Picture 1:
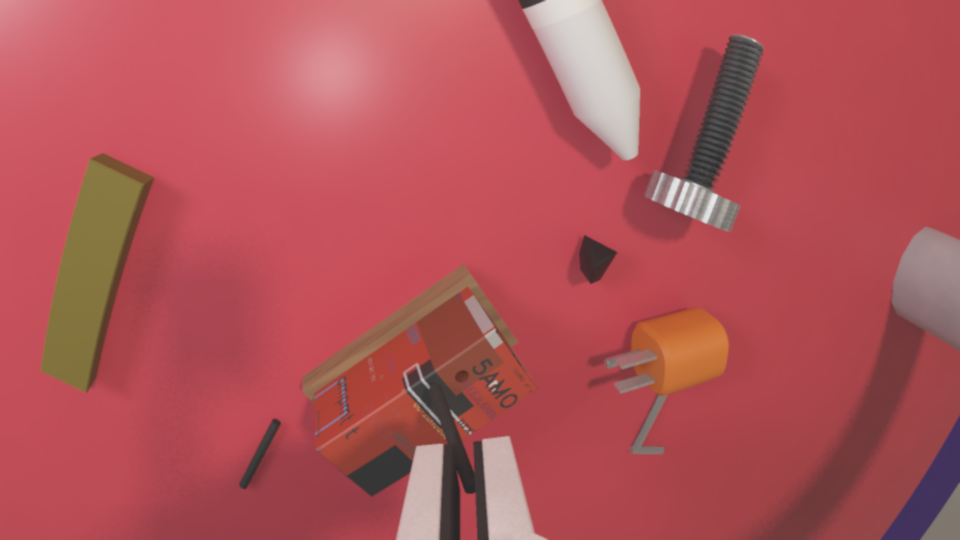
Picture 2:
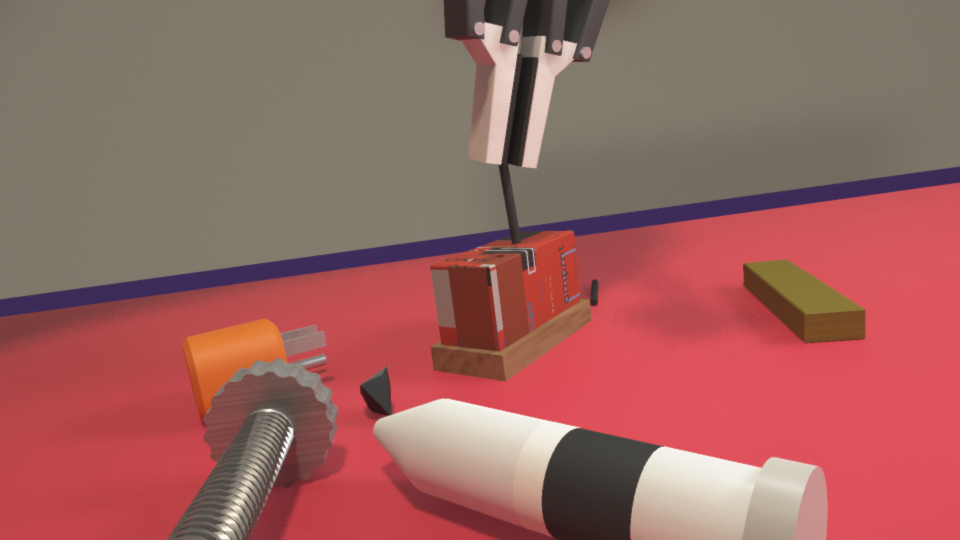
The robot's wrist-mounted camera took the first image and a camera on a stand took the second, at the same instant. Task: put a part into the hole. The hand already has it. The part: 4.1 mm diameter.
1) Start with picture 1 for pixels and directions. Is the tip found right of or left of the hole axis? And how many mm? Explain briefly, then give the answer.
Tip at (435, 388), hole at (462, 376)
Gap along the axis ≈ 3.6 mm
Pushed straight in, it lands at (433, 382)
Its miss has a component of 29.0 px left
Scale that way ≈ 3.11 px/mm
Offset = 29.0 / 3.11 = 9.3 mm
Answer: Left, 9.3 mm
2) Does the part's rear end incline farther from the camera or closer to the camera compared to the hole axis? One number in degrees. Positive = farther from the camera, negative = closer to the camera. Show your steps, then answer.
If it were straight, the part would be seen about 35° from end-on
It's seen about 41° from end-on
Its rear end leans 41 - 35 = 6° farther from the camera, so its tip points closer to the camera
Answer: 6
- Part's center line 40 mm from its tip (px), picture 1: (469, 482)
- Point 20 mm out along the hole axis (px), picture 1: (478, 412)
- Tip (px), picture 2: (516, 243)
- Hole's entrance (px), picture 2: (498, 256)
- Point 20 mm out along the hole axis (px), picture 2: (492, 209)
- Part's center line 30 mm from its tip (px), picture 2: (504, 173)
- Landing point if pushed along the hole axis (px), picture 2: (517, 252)
